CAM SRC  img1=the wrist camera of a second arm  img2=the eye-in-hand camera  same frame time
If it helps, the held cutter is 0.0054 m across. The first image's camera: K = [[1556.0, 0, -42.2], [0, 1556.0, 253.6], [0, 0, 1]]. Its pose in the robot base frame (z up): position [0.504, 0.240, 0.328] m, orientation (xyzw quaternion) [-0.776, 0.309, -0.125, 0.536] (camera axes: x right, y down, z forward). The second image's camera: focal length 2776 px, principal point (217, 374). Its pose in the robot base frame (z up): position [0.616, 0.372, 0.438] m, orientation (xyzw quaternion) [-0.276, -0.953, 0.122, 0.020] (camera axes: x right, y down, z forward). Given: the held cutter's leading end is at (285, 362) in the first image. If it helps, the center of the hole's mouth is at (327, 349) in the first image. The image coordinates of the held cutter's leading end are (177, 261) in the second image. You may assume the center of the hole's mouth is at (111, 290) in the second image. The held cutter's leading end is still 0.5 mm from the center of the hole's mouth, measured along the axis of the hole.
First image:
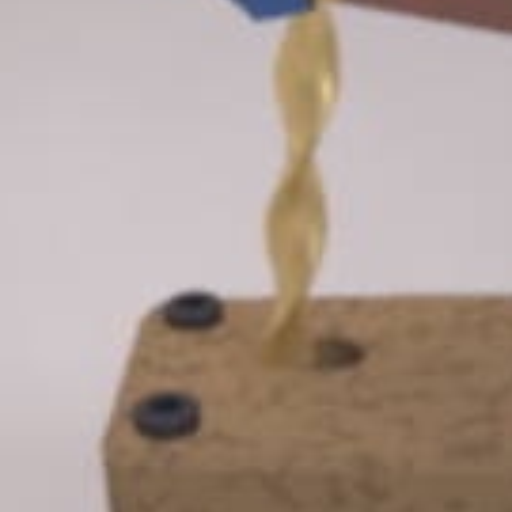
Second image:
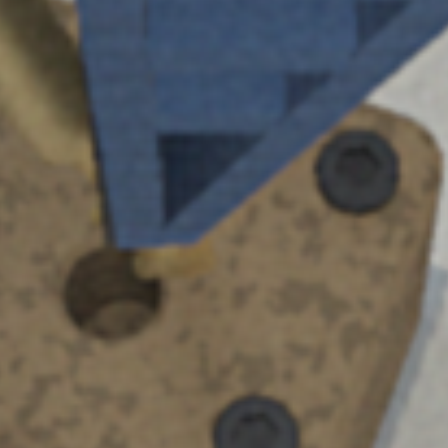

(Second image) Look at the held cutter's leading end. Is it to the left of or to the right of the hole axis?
right

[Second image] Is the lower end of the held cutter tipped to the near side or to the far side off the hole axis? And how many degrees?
far side, 1 deg

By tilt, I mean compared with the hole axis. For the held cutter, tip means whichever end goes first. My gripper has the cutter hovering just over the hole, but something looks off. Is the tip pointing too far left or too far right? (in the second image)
Too far right.

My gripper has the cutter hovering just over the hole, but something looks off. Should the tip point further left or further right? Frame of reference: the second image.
Further left.

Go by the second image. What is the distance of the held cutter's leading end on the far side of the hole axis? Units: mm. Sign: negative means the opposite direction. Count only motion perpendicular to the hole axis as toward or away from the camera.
+1.0

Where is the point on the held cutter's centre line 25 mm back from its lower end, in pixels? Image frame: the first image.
(305, 85)

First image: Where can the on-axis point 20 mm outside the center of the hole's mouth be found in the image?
(316, 140)

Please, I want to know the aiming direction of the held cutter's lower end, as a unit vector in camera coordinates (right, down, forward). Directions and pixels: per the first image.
[0.00, 0.94, 0.35]

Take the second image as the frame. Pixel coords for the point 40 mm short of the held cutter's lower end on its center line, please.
(39, 79)

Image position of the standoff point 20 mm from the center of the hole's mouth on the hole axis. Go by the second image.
(89, 199)

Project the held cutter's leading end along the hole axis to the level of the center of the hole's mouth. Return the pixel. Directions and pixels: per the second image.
(177, 263)

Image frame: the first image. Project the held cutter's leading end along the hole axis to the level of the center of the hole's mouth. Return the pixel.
(285, 367)

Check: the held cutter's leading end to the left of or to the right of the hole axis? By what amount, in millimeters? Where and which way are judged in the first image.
left, 3.7 mm

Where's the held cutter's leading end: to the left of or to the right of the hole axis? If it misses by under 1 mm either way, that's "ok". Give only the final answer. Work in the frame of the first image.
left

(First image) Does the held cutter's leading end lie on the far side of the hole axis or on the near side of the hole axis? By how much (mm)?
near side, 3.0 mm

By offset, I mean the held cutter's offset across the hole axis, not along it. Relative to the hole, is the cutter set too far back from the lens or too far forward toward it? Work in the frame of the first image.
Too far forward toward the lens, 3.0 mm.
